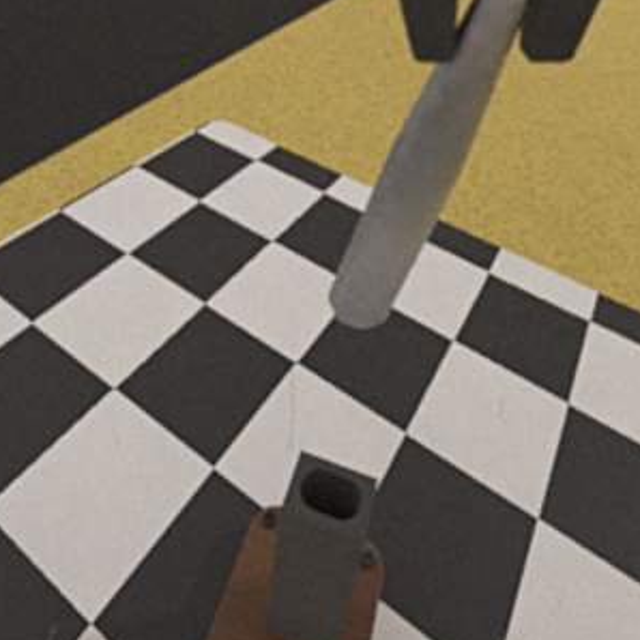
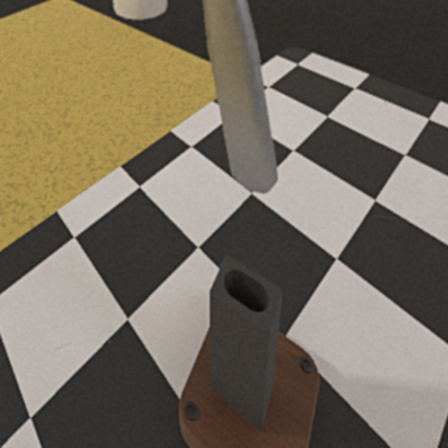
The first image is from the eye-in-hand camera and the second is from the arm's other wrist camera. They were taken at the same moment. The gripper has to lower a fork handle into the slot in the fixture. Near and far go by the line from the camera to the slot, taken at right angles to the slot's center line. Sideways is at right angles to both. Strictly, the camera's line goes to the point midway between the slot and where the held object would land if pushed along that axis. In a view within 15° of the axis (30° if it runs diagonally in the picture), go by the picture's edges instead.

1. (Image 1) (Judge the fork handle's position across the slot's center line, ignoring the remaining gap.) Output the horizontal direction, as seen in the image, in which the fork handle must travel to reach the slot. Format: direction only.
right

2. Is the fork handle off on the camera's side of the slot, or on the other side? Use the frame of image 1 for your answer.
the other side

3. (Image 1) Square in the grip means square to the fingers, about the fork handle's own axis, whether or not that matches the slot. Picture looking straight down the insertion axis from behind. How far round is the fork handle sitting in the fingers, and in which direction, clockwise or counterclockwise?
11° clockwise

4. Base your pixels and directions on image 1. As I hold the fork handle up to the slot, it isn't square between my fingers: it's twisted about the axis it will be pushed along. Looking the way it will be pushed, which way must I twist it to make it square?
Counterclockwise

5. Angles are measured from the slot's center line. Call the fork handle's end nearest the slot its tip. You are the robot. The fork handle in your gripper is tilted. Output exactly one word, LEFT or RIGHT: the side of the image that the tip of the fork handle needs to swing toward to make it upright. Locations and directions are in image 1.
RIGHT

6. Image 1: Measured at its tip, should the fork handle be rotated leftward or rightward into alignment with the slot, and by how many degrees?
Rightward, 11°

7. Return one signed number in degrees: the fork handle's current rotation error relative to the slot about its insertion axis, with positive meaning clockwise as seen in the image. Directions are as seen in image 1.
-6

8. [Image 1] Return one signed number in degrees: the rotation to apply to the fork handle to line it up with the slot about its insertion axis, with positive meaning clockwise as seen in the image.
6

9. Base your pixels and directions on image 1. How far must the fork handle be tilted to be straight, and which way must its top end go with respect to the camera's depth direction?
2 degrees, top end away from the camera

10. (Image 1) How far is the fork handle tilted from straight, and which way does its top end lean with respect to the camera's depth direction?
2 degrees, top end toward the camera

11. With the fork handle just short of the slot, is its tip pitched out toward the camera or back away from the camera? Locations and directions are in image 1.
Back away from the camera
